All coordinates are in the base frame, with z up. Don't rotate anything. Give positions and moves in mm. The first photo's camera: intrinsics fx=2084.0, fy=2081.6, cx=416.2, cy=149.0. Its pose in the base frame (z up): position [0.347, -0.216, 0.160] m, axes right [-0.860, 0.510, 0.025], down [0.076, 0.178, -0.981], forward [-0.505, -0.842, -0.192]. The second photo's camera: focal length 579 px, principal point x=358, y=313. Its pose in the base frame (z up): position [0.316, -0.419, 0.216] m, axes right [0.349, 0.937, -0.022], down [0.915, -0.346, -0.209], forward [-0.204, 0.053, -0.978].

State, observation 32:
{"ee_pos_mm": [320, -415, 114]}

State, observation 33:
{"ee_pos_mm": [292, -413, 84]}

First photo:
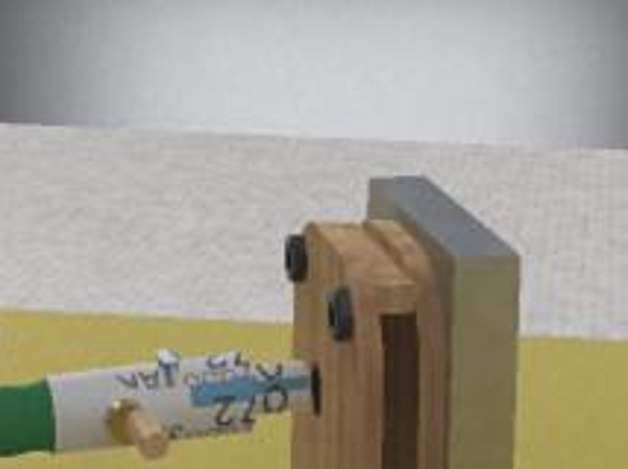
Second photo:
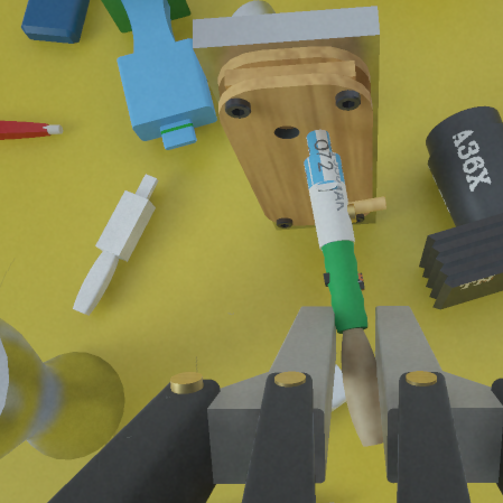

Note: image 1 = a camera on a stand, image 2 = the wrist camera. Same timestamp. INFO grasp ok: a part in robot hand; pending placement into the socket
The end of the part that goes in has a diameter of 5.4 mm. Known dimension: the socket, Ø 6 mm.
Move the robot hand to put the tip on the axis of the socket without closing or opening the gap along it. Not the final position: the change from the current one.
[-2, -7, -3]

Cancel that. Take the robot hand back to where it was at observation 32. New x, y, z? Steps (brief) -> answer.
Now at [292, -413, 84]
Move by [28, -2, 30]
x: 292 + 28 = 320
y: -413 - 2 = -415
z: 84 + 30 = 114
Answer: [320, -415, 114]
